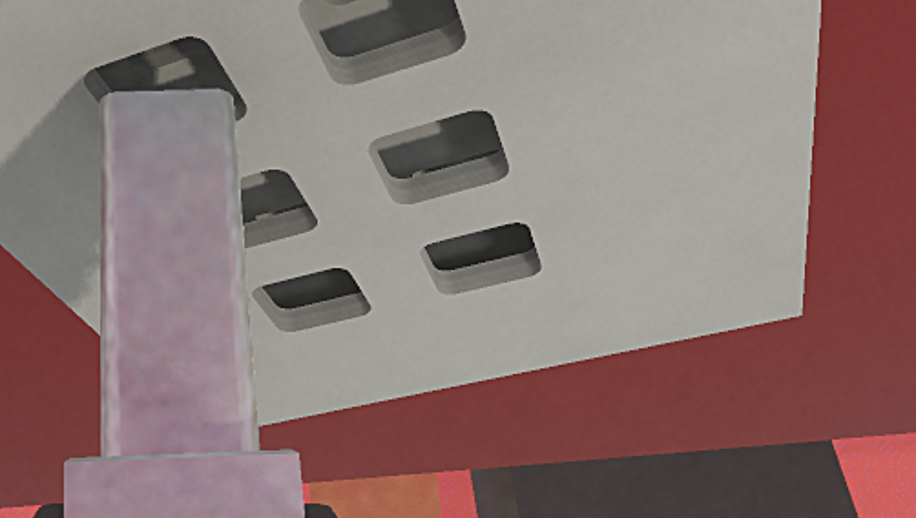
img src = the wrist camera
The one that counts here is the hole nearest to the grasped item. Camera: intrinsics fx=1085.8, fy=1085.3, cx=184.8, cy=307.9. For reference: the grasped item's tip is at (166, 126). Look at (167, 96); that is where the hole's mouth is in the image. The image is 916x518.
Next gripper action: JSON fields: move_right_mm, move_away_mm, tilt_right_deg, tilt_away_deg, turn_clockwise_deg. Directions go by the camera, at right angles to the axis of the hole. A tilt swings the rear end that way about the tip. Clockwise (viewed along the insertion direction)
{"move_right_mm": 0.1, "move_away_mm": 0.3, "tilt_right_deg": -1, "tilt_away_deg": -4, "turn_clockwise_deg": -25}
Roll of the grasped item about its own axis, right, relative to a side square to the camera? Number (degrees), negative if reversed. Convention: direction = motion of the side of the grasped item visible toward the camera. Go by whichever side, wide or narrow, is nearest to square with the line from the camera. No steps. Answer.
+1
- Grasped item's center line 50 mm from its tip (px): (175, 347)
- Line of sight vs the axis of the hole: 48°
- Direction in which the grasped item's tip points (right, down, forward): [-0.04, -0.89, 0.45]
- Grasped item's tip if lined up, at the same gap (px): (167, 127)
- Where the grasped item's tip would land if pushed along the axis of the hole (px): (166, 95)
